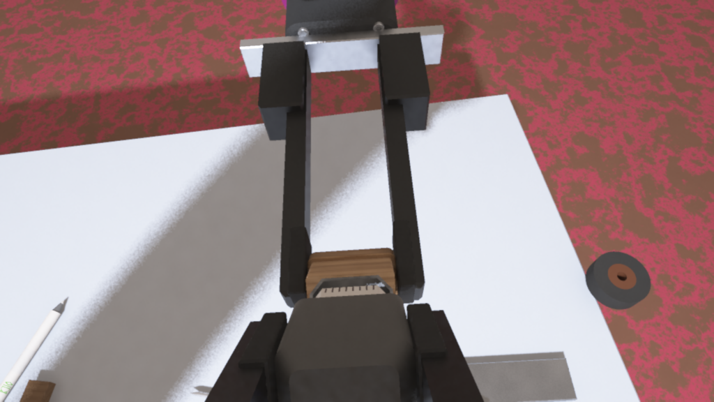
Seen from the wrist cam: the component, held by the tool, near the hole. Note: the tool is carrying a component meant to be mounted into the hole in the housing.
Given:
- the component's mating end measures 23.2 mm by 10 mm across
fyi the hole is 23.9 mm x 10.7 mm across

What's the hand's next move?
It's lined up and straight, so guide it straight in.
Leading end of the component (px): (351, 302)
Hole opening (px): (351, 296)
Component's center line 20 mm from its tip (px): (349, 331)
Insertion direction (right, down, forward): [0.01, -0.15, 0.99]
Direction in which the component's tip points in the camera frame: [0.01, -0.15, 0.99]
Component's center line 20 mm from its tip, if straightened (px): (349, 331)
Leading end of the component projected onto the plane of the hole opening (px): (351, 296)
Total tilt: 0.0 deg
